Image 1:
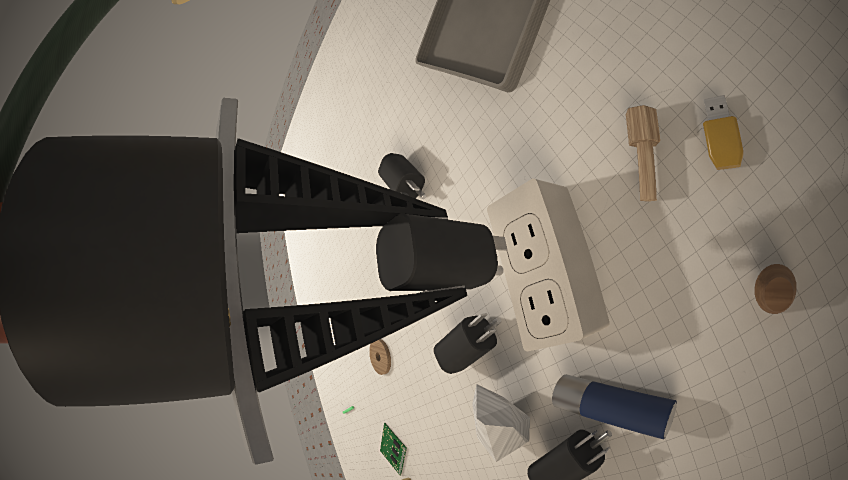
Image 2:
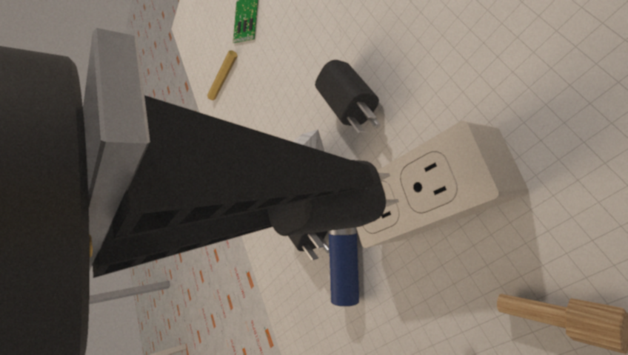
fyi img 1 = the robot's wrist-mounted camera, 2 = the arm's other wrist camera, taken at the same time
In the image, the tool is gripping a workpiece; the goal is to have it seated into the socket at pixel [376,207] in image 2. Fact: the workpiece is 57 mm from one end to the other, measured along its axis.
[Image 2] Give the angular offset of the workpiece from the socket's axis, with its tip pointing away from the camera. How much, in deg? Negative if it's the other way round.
3

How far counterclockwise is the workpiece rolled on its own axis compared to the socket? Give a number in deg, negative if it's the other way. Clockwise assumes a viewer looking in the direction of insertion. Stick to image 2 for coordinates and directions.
-2

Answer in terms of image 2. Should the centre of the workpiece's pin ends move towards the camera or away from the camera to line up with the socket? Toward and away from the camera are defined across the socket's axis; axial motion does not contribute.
away

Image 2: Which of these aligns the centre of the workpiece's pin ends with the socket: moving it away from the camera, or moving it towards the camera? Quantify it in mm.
away, 27.6 mm

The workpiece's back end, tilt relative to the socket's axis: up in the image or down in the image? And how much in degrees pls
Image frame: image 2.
up, 1°

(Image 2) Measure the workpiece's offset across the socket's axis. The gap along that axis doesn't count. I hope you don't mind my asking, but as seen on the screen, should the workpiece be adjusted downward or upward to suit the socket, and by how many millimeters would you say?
Downward, 7.0 mm

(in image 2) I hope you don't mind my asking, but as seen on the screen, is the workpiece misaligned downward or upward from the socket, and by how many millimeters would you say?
Upward, 7.0 mm
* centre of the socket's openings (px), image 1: [543, 309]
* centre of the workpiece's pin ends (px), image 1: [497, 258]
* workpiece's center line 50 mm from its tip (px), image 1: [409, 253]
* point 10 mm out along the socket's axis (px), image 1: [532, 312]
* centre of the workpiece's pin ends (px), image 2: [380, 193]
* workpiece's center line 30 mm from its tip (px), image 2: [337, 194]
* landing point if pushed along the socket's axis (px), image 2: [415, 191]
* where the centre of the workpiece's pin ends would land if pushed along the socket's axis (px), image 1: [531, 257]

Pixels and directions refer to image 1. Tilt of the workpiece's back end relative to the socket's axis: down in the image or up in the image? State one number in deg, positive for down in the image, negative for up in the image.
-4

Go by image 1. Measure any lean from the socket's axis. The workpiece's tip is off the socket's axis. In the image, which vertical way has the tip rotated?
Down

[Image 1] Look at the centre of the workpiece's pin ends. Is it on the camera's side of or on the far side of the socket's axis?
far side

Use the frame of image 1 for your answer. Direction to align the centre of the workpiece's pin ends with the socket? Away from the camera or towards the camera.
towards
